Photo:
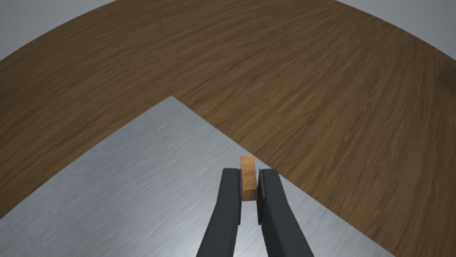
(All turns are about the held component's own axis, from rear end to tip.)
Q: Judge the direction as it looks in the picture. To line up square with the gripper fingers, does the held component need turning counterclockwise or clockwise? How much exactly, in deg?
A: Clockwise, 7°
